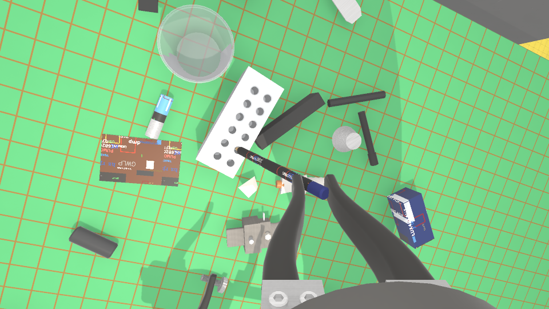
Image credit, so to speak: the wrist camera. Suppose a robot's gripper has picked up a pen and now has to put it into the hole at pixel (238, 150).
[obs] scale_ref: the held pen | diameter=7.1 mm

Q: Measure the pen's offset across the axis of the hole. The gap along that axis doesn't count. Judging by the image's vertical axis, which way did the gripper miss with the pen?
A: Up
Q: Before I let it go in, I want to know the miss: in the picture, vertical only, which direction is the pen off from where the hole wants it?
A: Up
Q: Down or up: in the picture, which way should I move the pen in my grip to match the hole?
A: down
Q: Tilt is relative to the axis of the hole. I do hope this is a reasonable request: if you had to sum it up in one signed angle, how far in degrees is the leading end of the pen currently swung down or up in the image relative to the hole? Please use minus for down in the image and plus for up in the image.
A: +4°
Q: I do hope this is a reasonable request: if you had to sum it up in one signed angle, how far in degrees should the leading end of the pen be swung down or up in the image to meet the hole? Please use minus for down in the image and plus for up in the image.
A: -4°
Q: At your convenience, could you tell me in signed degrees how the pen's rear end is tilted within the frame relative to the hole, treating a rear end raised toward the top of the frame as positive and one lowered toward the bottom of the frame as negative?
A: -4°
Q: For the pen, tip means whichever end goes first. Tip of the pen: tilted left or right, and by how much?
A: Left by 17°
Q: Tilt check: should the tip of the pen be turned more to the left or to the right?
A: right
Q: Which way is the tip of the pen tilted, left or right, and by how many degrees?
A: Left, 17 degrees
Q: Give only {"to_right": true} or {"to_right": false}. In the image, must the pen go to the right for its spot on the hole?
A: {"to_right": true}
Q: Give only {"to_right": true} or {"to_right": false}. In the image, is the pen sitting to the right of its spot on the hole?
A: {"to_right": false}
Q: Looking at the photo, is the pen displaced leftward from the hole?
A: Yes
